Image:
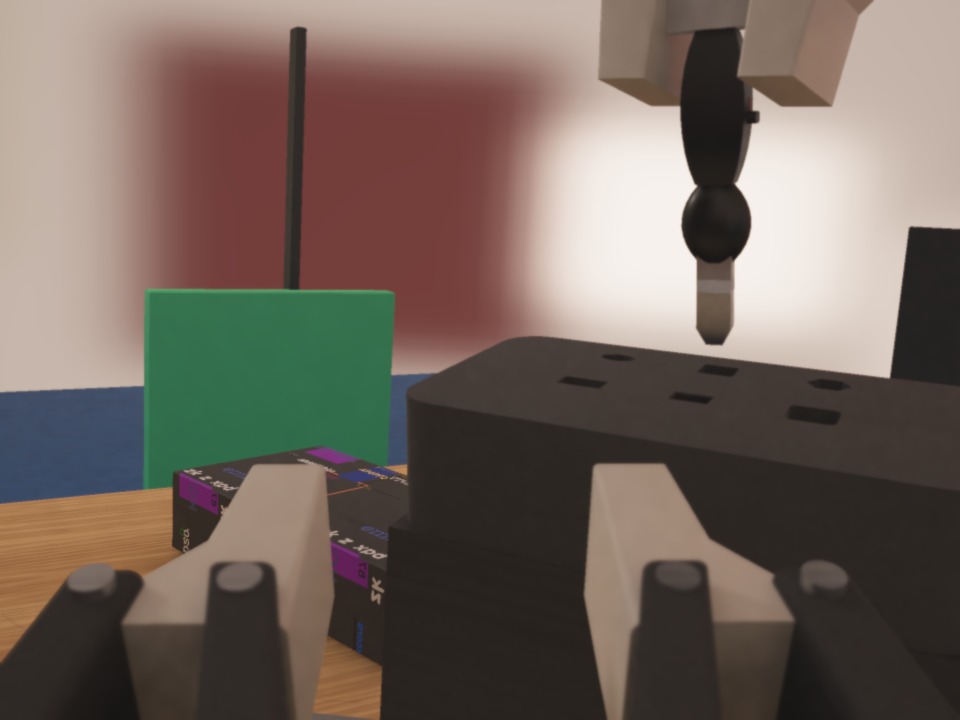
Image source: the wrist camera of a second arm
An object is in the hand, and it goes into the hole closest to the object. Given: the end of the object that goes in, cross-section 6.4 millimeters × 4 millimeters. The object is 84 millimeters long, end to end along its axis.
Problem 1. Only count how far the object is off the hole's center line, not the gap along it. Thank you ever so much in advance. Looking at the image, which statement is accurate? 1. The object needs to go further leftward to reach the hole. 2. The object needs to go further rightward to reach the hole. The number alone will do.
1
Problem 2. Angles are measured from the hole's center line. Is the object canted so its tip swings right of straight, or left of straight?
Right
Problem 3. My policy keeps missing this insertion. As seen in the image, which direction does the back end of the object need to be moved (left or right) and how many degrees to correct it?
Right, 3.4 degrees
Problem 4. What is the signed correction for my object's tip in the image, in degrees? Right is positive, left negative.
-3.4°
